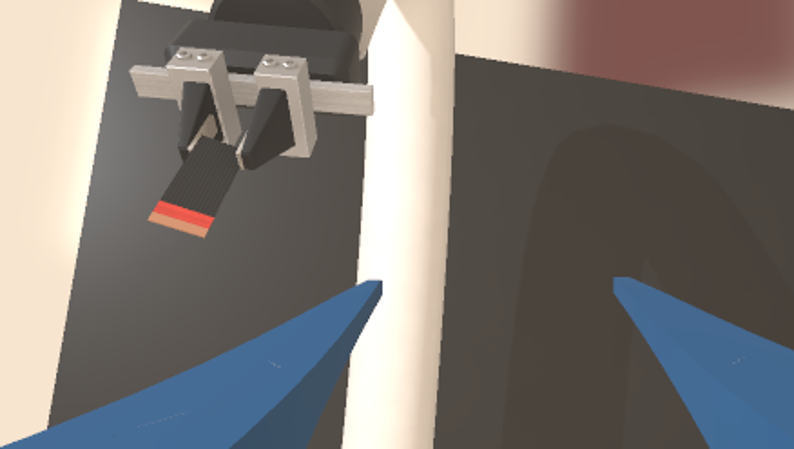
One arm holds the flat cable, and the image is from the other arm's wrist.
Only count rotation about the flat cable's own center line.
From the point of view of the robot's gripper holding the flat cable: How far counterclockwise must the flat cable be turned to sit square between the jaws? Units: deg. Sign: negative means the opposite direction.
-19.1

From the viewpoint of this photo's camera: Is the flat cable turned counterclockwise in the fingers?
no

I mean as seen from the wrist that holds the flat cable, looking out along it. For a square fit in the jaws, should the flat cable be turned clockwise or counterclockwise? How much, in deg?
clockwise, 19.1°
